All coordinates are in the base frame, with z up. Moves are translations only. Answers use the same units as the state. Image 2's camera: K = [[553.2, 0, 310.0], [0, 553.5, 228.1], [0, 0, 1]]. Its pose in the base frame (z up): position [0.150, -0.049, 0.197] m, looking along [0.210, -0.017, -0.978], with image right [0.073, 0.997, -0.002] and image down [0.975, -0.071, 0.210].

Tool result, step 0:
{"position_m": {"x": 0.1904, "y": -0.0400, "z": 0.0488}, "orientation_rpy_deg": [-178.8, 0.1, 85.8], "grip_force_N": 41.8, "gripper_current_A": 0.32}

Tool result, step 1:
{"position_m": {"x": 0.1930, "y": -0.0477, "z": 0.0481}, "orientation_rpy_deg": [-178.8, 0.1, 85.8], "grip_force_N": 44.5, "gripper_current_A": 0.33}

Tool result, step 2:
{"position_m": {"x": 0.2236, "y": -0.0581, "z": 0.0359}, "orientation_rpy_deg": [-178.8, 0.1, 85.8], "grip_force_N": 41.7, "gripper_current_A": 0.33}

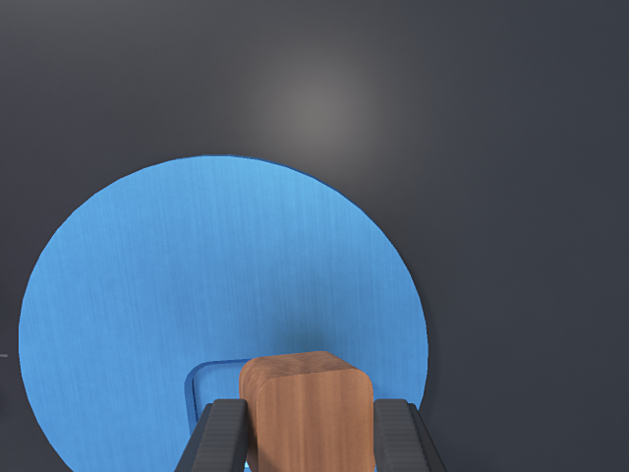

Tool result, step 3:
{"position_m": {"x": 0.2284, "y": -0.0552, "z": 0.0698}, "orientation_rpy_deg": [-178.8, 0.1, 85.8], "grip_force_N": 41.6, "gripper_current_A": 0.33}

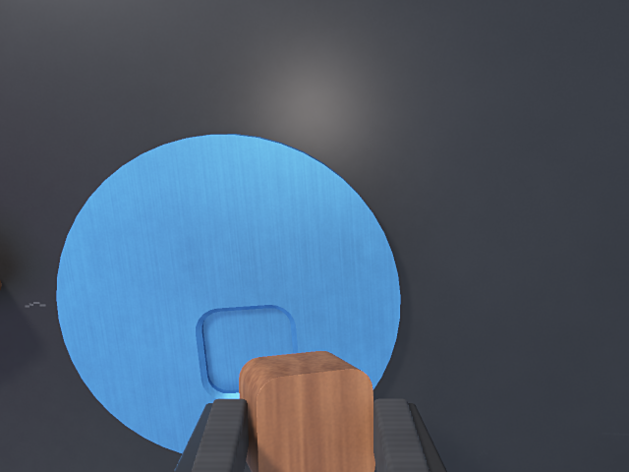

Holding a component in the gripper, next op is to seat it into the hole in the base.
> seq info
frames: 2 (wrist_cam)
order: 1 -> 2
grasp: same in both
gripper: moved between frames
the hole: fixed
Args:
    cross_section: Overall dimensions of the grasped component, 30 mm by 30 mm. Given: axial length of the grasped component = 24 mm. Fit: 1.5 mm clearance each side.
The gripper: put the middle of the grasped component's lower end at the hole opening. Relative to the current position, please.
{"x": 0.0045, "y": -0.0183, "z": -0.0474}
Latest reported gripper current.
0.33 A
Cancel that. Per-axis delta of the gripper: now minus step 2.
{"x": 0.0048, "y": 0.0029, "z": 0.0339}
